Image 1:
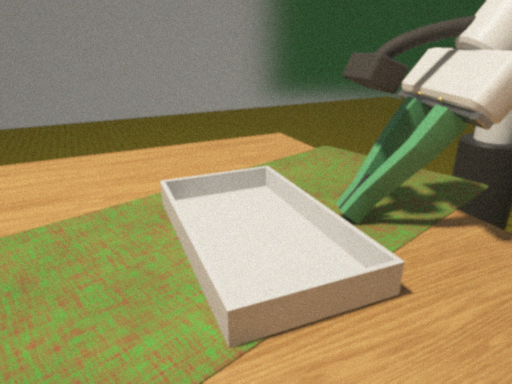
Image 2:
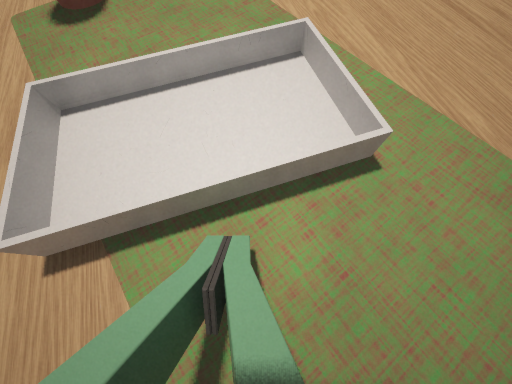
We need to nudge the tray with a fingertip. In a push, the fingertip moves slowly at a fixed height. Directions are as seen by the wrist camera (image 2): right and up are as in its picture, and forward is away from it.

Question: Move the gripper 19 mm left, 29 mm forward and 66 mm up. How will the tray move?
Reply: It slides along with almost no turn.

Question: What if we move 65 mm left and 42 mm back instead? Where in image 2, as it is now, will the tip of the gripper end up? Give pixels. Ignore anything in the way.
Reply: (21, 288)

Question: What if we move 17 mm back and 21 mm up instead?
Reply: (224, 218)

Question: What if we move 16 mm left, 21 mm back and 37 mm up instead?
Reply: (186, 182)

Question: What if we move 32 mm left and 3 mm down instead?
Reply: (171, 256)

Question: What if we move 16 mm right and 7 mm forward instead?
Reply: (257, 247)
